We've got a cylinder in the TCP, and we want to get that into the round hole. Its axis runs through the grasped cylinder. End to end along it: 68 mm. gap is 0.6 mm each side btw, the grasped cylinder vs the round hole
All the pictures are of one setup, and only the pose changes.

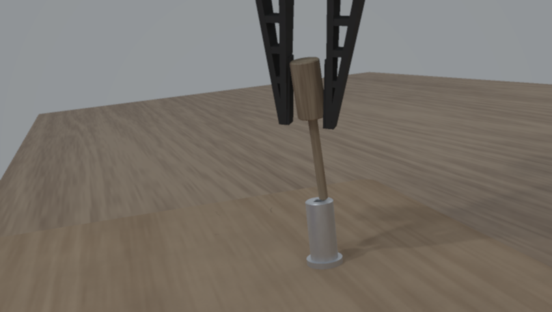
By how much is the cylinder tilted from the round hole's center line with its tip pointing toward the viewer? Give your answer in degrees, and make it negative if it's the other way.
-8
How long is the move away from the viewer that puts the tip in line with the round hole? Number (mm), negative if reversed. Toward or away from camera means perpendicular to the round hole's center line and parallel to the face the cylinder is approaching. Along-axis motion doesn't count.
+0.7
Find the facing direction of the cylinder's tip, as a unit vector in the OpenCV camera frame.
[0.15, 0.94, 0.31]

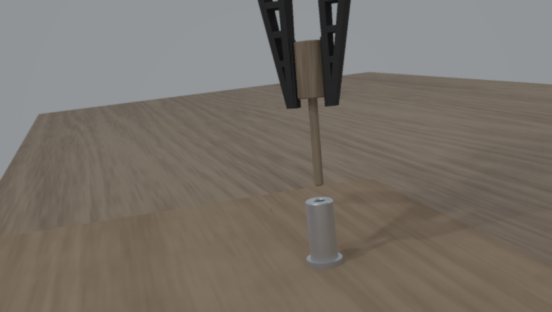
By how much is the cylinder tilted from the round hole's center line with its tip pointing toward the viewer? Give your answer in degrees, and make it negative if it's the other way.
+5
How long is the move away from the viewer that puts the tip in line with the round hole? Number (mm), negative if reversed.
+2.6
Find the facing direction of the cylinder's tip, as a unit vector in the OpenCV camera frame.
[0.08, 0.99, 0.10]

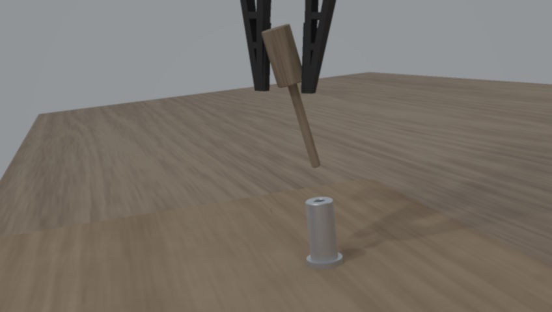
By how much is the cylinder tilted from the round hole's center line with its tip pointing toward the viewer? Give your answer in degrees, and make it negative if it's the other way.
-3
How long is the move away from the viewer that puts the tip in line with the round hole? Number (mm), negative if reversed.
-0.1
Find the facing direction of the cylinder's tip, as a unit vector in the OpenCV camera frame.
[0.29, 0.93, 0.21]

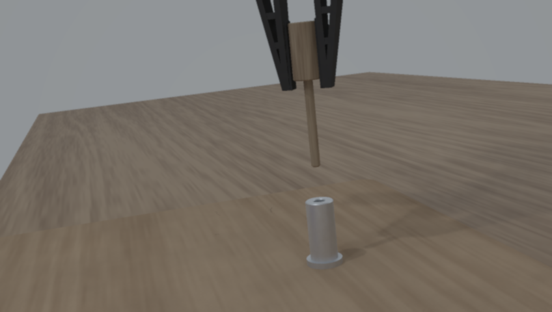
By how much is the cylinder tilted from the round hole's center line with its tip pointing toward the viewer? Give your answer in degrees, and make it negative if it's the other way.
0
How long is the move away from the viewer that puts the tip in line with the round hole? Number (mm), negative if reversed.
0.0
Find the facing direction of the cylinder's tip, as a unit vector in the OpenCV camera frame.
[0.10, 0.98, 0.18]

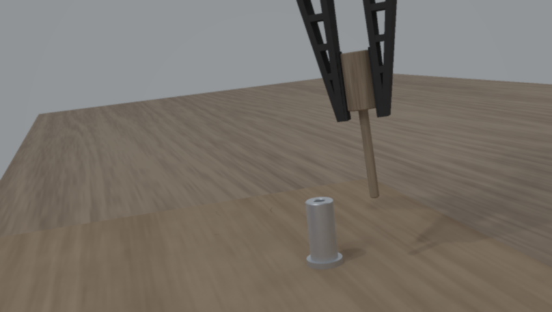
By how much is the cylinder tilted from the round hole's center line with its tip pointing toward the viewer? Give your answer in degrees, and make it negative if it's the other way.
+3
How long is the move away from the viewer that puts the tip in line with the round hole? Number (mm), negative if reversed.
+7.1
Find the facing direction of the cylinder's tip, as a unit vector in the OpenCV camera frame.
[0.15, 0.98, 0.12]

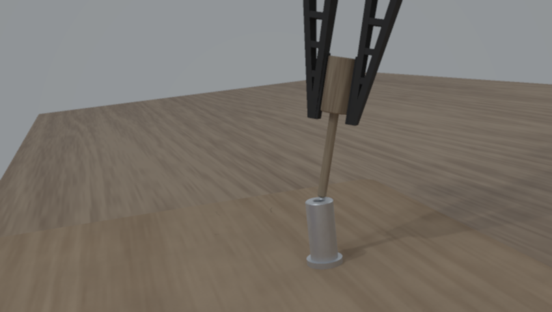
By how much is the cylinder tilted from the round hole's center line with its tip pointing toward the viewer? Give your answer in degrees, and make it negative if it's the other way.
+2
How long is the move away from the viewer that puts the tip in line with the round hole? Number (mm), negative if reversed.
-4.3
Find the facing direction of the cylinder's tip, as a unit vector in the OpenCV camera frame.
[-0.14, 0.98, 0.15]

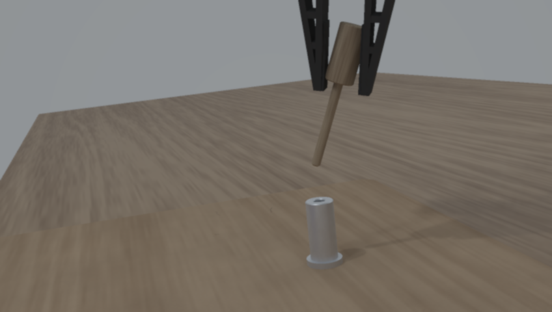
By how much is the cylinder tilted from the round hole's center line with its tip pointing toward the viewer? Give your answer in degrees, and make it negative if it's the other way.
-6
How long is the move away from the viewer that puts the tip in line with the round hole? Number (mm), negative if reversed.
-0.1
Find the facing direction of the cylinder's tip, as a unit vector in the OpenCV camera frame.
[-0.24, 0.93, 0.29]

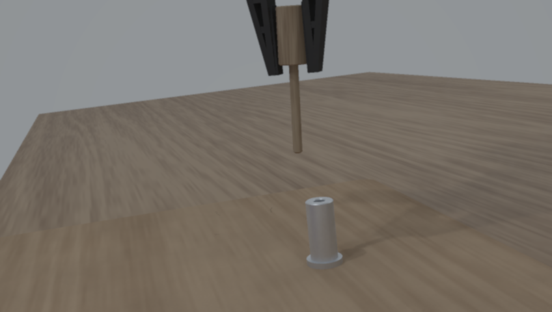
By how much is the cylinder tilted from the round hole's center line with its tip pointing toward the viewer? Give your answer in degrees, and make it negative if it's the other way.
-1
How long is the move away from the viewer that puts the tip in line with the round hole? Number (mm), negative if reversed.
+1.4
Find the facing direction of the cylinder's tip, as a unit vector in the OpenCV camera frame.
[0.06, 0.98, 0.20]
